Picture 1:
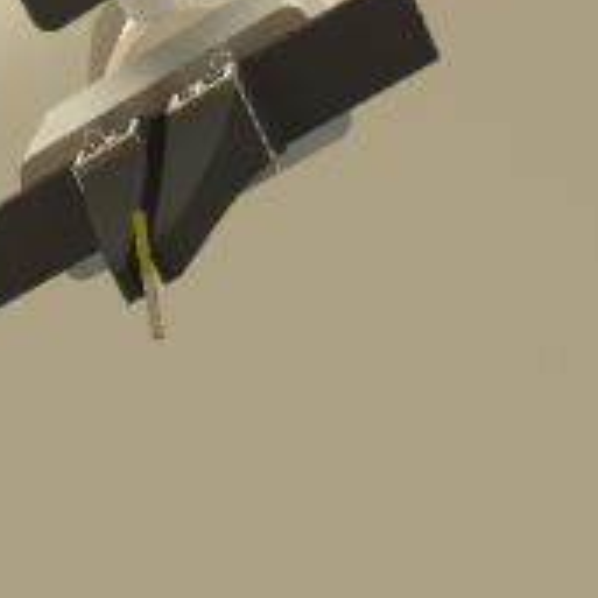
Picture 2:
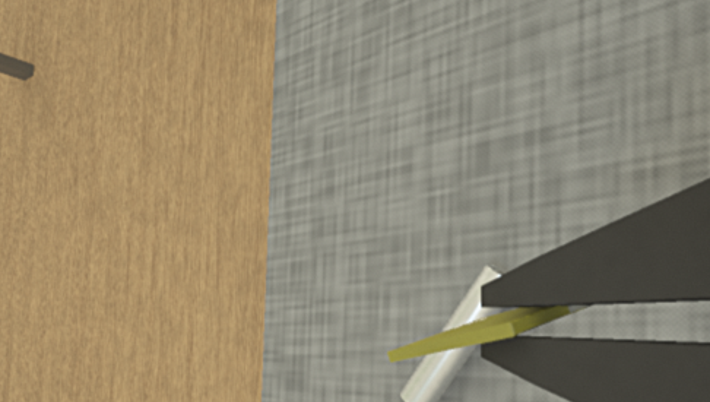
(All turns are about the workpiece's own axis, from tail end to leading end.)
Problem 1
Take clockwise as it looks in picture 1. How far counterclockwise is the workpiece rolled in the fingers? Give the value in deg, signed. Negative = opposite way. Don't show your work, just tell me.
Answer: -15.4
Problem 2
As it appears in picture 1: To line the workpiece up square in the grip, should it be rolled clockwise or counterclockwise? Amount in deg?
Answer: 15.4 degrees counterclockwise
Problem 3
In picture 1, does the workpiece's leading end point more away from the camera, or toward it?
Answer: Toward
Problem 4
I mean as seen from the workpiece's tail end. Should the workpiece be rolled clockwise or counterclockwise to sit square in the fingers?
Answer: Clockwise
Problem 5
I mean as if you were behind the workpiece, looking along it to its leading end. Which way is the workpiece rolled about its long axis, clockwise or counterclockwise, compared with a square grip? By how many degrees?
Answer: 15.4 degrees counterclockwise
